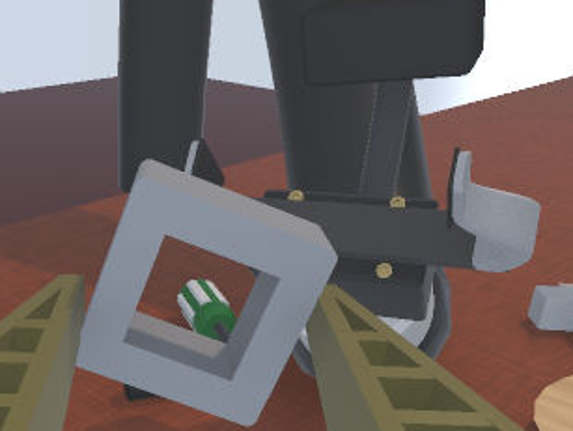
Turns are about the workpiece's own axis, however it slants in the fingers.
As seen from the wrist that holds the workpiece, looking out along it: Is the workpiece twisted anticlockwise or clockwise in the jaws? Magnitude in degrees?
Clockwise, 19°
